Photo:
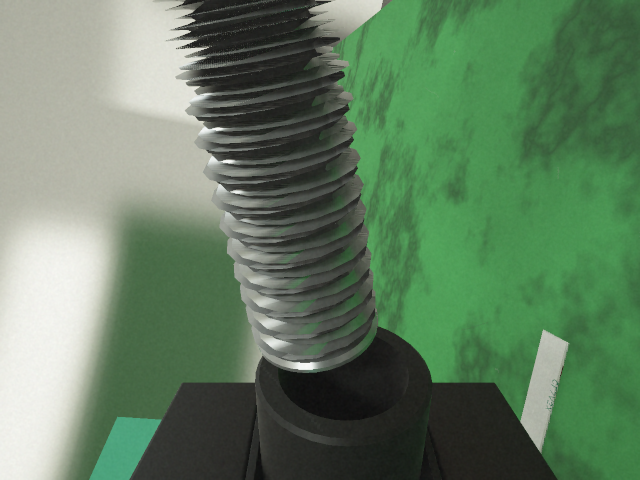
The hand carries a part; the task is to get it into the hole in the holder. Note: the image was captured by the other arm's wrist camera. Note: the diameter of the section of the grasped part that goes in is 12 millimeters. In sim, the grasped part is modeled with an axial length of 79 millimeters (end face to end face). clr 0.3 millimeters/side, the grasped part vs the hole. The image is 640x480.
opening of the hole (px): (343, 368)
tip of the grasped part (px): (317, 329)
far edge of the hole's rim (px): (342, 329)
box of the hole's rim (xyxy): [278, 329, 408, 420]
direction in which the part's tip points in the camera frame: [0.16, 0.86, 0.48]
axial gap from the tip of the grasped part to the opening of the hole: 4 mm
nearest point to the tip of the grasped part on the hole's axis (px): (343, 337)
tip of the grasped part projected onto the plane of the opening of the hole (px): (317, 360)
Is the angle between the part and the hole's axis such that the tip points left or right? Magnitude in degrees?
right, 9°
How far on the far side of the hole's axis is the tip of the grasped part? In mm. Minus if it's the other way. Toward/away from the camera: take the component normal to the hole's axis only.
+1
